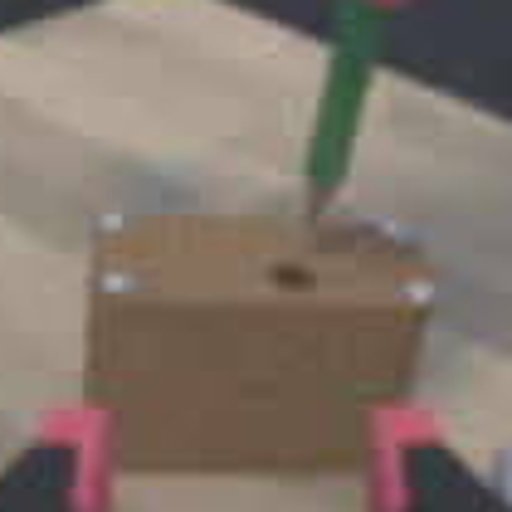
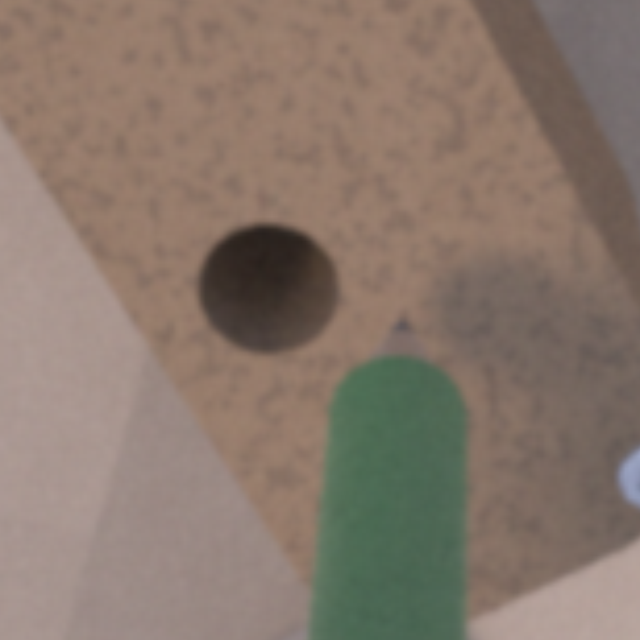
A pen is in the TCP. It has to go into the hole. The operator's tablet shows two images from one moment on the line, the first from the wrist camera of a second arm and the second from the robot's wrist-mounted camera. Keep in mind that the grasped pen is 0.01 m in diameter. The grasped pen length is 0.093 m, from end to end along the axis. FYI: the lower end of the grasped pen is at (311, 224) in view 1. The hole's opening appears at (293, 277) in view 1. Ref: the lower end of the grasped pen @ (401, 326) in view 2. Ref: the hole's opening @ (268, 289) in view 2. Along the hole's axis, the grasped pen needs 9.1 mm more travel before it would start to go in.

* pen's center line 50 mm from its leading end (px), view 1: (357, 39)
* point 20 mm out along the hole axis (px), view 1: (305, 205)
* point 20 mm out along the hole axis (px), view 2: (258, 392)
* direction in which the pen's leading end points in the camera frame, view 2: [0.03, -0.52, 0.86]
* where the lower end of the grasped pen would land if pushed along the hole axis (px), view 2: (400, 282)
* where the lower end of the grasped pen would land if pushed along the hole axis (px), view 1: (305, 255)

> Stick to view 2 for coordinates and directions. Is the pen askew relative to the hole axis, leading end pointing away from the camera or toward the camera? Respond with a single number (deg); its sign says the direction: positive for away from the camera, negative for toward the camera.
-4

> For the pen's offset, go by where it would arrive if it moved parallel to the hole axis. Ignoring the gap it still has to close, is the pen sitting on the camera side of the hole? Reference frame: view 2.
Yes

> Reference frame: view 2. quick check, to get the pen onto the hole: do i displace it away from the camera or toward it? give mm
away from the camera, 1 mm

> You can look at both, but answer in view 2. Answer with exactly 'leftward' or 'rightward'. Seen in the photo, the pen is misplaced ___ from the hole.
rightward

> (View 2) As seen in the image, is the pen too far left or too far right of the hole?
Too far right

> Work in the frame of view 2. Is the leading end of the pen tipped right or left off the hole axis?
right

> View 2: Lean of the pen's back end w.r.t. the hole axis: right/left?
left
